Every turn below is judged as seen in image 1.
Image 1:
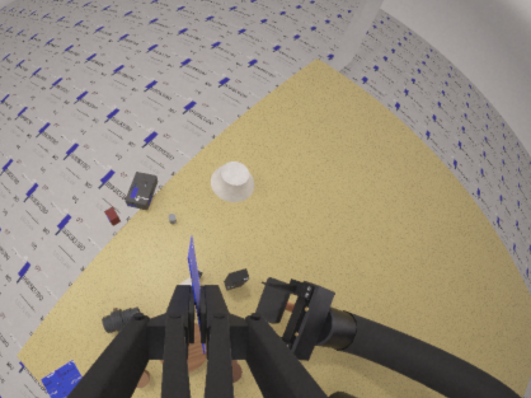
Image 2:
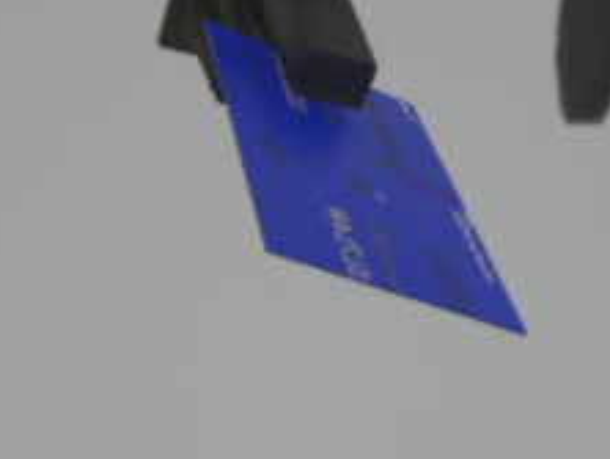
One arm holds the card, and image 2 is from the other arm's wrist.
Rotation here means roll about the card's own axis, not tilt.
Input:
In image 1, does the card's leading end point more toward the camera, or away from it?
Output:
away

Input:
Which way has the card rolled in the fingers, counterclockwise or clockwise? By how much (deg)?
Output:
counterclockwise, 9°

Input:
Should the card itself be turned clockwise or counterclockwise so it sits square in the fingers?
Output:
clockwise
